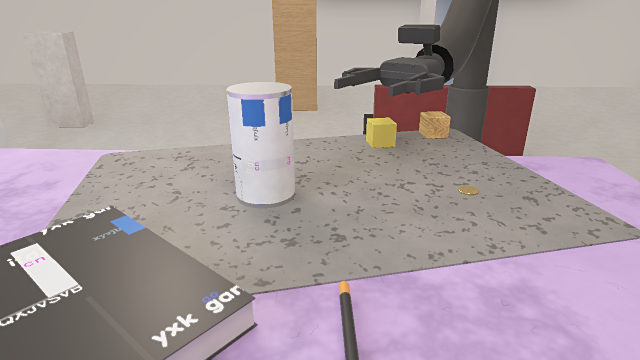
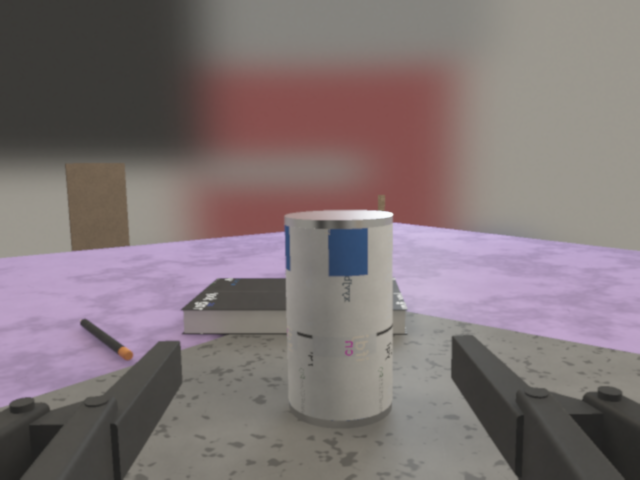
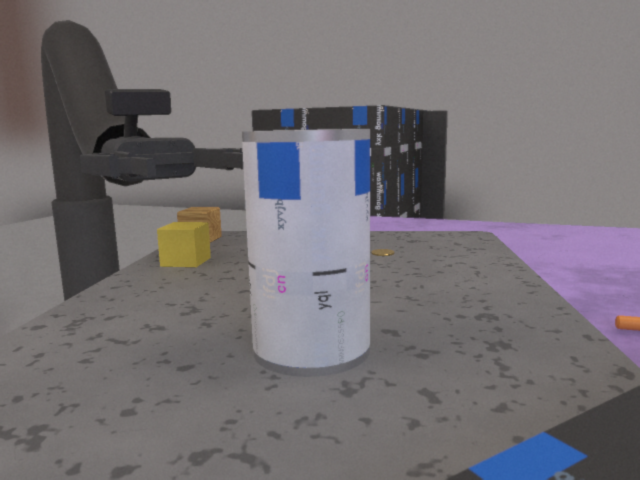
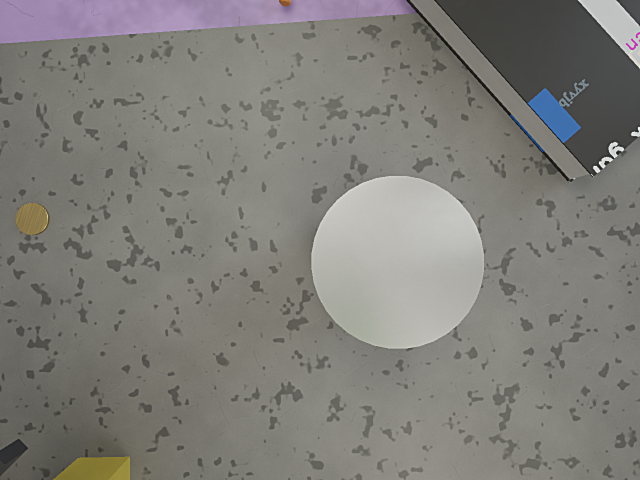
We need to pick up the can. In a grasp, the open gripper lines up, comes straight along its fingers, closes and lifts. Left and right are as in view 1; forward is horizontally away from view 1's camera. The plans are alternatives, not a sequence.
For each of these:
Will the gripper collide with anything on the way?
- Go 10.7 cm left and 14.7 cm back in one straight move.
Yes
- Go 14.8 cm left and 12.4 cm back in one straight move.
Yes
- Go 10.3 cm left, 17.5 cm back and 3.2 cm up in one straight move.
Yes
